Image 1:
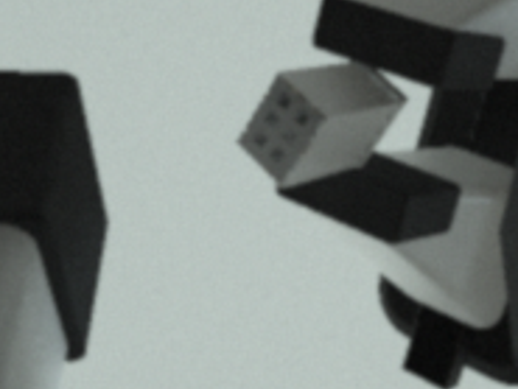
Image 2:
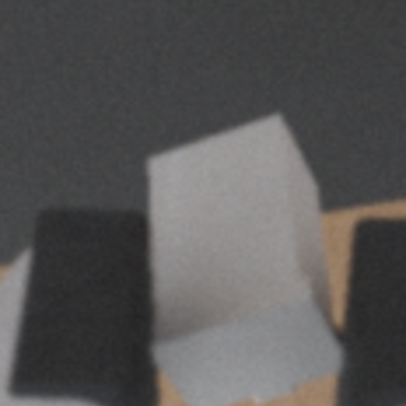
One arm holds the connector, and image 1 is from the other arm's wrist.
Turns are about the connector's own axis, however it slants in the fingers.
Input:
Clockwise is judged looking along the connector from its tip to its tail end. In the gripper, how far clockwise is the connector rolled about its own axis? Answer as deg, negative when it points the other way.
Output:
+23
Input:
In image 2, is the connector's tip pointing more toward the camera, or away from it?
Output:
Away
